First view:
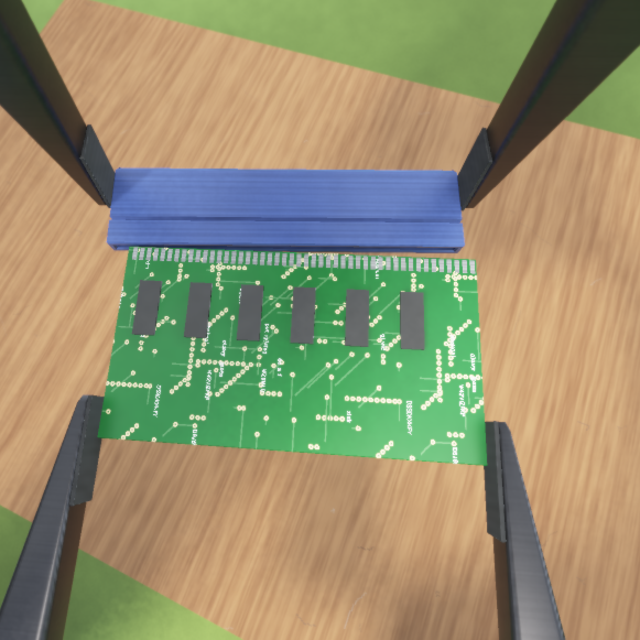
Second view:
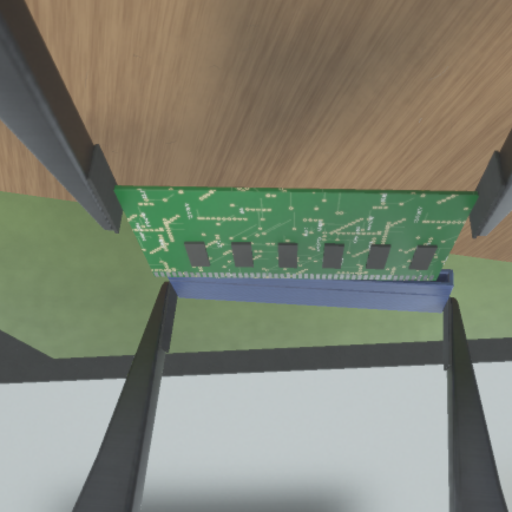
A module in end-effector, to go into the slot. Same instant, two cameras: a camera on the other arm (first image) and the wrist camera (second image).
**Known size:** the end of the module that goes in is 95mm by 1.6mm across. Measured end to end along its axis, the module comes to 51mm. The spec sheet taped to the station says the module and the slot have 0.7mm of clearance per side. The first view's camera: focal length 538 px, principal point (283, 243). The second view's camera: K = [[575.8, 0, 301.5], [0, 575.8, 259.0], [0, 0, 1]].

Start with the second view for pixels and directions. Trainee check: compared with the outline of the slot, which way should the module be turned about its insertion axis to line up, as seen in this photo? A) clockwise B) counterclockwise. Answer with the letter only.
A
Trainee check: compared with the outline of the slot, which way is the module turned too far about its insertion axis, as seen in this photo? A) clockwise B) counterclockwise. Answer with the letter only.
B
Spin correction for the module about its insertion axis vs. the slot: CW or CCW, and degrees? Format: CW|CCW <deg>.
CW 4.1
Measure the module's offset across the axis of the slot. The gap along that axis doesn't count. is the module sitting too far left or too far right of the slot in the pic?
too far left
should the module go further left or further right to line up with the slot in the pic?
further right
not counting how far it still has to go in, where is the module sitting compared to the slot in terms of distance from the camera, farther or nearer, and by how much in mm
nearer, 3.7 mm
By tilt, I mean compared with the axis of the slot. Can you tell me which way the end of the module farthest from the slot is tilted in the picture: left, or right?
Right
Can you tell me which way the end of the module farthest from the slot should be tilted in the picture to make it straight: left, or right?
Left
